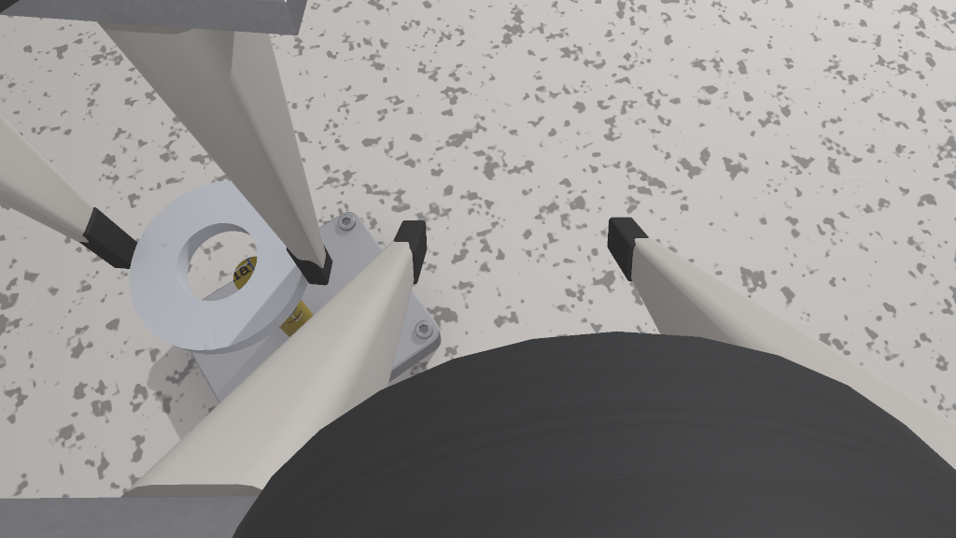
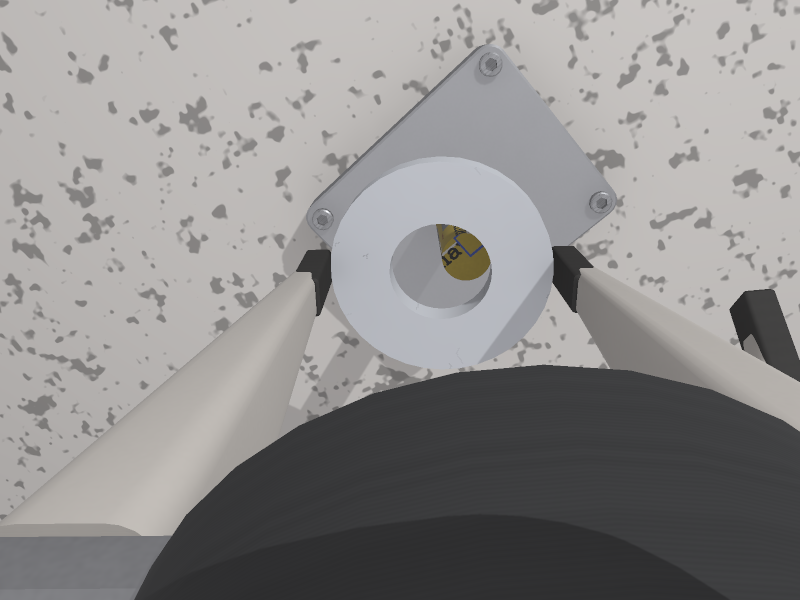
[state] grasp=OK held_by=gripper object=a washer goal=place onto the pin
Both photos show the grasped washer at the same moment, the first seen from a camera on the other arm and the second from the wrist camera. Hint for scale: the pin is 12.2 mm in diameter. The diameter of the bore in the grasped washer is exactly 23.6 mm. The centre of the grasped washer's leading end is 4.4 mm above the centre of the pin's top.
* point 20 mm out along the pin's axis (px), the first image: (228, 247)
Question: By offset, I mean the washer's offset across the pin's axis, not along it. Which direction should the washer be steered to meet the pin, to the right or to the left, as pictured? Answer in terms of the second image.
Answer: It should be steered to the right.
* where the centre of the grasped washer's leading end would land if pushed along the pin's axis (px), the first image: (232, 273)
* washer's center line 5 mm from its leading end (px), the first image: (218, 262)
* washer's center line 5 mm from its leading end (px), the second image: (440, 271)
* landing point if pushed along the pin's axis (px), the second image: (440, 258)
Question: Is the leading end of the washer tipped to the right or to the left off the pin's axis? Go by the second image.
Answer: right
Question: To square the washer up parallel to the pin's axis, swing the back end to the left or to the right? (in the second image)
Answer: right
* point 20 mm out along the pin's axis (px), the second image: (475, 285)
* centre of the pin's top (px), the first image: (253, 274)
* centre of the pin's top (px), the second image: (466, 257)
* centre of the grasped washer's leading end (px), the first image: (226, 268)
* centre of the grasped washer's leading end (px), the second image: (441, 263)
